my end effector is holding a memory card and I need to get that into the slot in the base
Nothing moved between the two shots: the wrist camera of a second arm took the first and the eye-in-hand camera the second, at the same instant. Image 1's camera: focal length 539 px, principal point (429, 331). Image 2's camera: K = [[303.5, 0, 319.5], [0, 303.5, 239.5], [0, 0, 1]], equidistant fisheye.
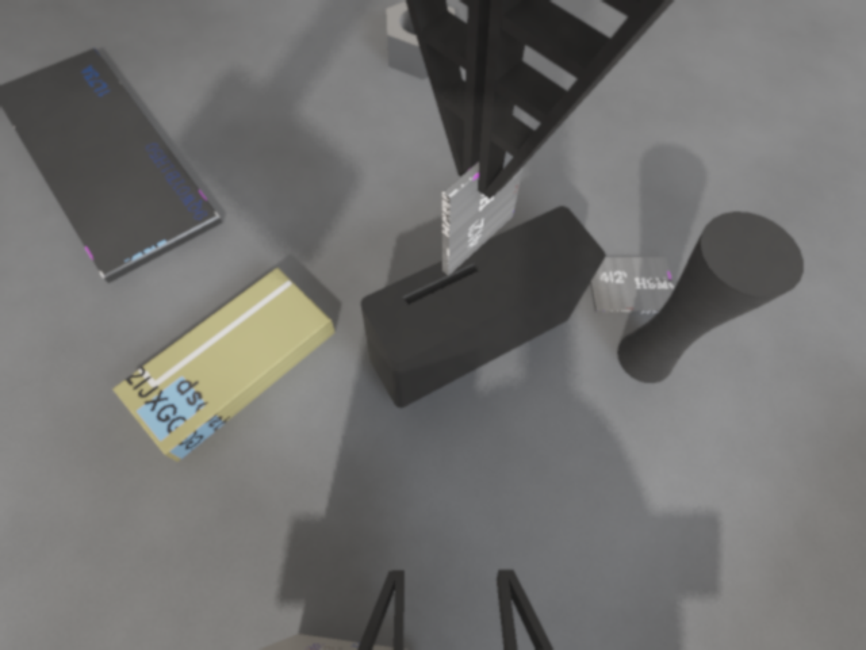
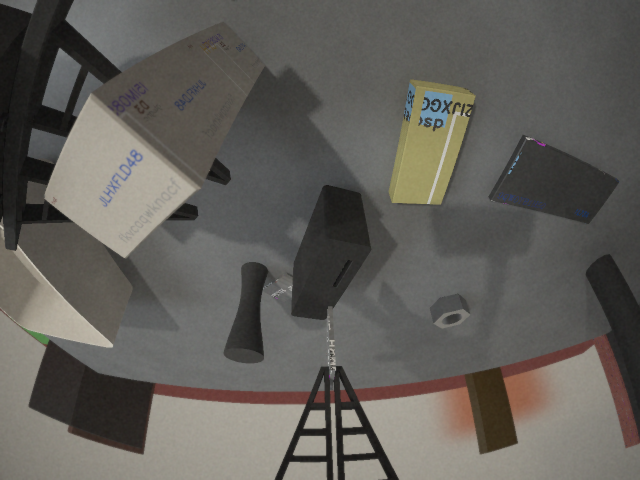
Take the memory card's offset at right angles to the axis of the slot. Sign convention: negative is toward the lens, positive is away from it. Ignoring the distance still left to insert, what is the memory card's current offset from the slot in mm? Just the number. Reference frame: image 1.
-1.7
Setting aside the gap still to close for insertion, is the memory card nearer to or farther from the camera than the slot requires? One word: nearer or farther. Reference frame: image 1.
nearer
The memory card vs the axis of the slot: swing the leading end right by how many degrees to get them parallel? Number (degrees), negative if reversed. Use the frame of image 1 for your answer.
-3
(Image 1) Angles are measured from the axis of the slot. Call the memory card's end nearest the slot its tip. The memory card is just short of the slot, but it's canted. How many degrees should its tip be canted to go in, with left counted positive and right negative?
+3°
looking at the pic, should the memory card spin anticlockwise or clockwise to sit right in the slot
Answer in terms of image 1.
clockwise
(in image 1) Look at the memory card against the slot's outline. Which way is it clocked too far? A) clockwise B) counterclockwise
B
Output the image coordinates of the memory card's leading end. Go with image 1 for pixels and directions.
(478, 243)
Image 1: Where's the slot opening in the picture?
(441, 283)
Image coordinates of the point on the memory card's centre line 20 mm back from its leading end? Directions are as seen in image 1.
(483, 195)
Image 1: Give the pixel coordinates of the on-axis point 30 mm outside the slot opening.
(448, 222)
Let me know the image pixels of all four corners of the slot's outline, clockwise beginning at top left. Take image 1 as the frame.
(404, 297), (474, 264), (478, 270), (408, 303)
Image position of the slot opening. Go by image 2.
(341, 274)
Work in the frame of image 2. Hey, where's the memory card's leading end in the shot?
(329, 320)
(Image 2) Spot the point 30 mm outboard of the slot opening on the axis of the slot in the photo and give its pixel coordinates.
(345, 325)
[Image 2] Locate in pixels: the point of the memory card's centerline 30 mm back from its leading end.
(331, 376)
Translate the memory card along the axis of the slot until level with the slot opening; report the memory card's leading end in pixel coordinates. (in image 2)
(327, 278)
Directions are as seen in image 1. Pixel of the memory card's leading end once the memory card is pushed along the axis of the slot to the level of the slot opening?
(468, 292)
